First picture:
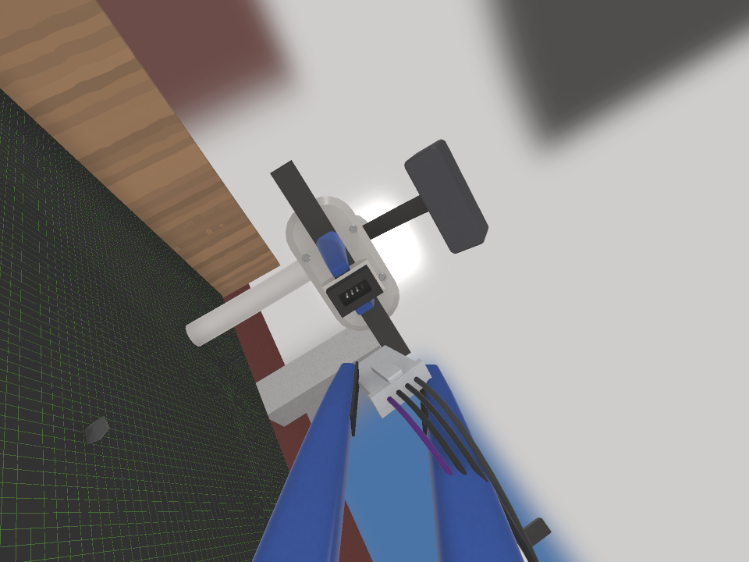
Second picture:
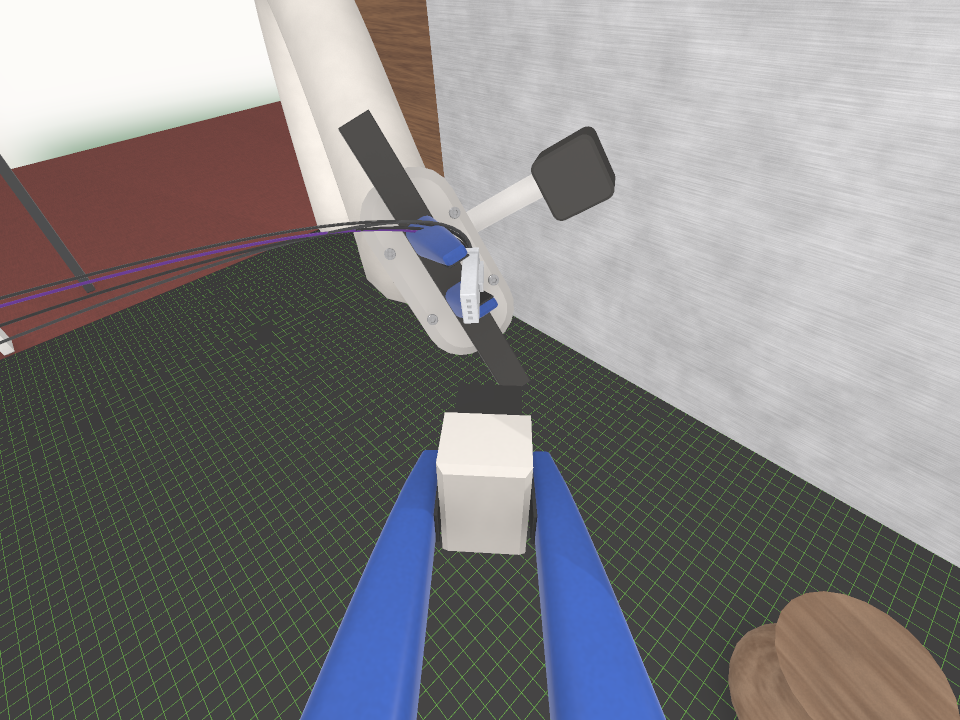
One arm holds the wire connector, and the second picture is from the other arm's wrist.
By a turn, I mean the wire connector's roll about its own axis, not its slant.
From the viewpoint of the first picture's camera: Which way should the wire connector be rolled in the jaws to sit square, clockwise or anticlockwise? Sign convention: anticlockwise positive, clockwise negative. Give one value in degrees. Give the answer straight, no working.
-30
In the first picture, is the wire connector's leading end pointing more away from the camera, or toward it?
Away
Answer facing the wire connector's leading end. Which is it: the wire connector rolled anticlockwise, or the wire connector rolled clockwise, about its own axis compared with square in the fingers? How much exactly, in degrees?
30 degrees clockwise
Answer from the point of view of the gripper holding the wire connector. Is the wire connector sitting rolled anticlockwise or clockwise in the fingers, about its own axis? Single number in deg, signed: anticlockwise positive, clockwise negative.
+30
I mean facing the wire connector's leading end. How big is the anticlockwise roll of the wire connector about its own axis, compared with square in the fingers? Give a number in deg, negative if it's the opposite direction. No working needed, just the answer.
-30
